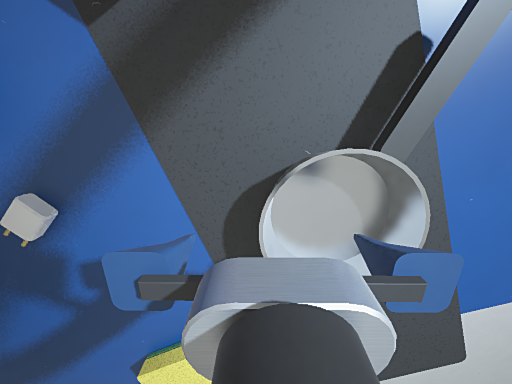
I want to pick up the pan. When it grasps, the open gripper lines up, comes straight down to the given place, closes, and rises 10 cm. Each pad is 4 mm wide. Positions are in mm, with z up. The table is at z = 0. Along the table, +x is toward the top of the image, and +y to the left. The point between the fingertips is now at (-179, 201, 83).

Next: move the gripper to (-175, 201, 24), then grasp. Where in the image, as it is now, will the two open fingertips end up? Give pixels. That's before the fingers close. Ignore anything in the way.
(212, 198) and (329, 198)

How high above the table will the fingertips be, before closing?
24 mm

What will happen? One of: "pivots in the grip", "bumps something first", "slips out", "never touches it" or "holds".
pivots in the grip

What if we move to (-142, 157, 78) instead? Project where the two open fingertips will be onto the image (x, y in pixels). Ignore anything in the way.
(261, 181) and (429, 180)

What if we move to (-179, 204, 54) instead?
(201, 217) and (335, 217)

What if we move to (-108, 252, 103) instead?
(68, 126) and (284, 125)

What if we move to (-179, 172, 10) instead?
(245, 197) and (354, 197)

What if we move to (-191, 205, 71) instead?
(196, 241) and (339, 242)

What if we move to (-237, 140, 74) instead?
(282, 294) and (416, 295)

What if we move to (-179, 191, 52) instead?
(218, 215) and (350, 215)

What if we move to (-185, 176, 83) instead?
(233, 243) and (390, 243)
